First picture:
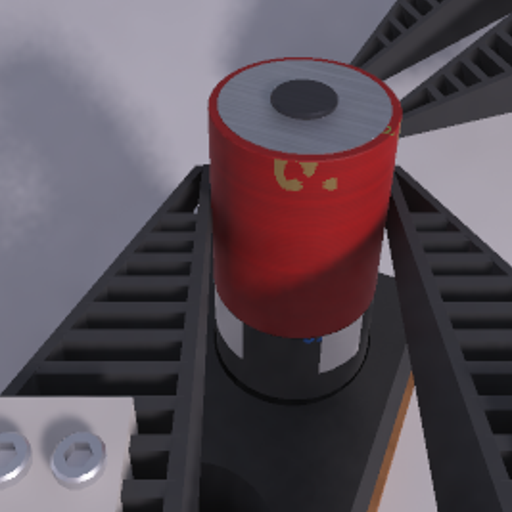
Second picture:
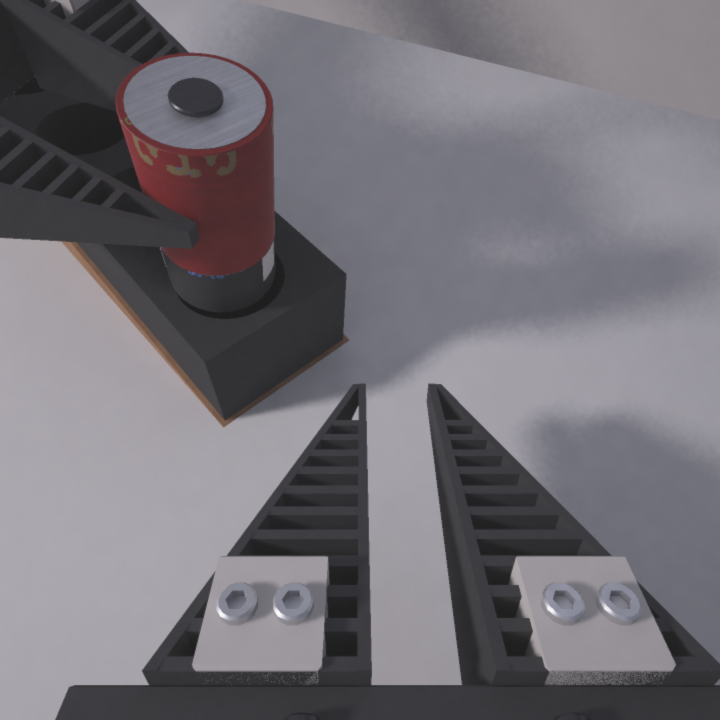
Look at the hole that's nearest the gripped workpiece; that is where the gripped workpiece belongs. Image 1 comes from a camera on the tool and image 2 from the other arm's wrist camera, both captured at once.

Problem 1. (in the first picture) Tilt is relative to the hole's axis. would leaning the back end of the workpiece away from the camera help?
no
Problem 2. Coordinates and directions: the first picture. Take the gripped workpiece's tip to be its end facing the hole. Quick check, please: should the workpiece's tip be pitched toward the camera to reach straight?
No
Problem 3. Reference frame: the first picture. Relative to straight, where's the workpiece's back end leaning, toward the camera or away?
It's leaning away from the camera.
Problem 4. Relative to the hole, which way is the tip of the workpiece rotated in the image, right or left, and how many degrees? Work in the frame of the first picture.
Left, 4 degrees
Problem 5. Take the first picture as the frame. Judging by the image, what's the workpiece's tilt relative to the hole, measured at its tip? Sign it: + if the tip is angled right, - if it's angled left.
-4°
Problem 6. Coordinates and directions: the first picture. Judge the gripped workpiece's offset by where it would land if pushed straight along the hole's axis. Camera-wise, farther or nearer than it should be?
Nearer
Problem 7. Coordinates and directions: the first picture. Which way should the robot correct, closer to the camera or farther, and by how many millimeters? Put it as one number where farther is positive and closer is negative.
+2.2 mm
